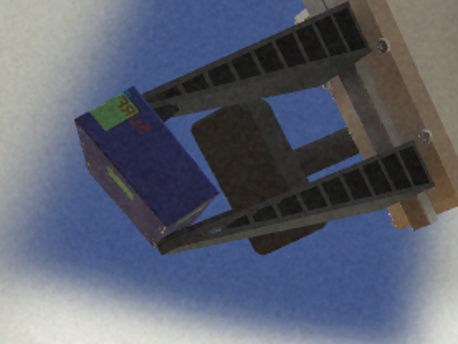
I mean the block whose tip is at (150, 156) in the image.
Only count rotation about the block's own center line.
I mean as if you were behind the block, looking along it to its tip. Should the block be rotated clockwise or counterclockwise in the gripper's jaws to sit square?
Counterclockwise
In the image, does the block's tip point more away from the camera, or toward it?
Toward
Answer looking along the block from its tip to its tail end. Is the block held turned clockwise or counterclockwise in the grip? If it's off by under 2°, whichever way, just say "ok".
Counterclockwise
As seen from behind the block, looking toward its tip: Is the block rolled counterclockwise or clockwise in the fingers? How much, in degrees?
Clockwise, 10.8°
